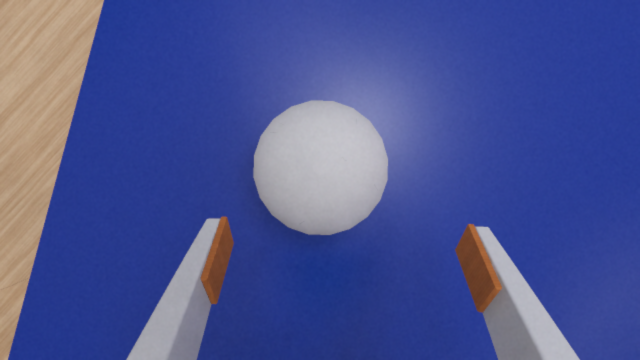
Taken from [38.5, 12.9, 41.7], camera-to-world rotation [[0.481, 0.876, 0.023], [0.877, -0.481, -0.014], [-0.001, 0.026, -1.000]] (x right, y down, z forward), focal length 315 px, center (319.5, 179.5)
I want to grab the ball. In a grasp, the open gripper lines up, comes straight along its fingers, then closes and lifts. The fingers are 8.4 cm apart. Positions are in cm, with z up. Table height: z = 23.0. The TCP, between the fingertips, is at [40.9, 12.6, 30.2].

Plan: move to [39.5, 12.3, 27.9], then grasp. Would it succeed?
No.

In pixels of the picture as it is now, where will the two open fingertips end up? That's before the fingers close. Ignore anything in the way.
[222, 195] and [414, 201]

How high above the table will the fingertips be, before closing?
4.9 cm
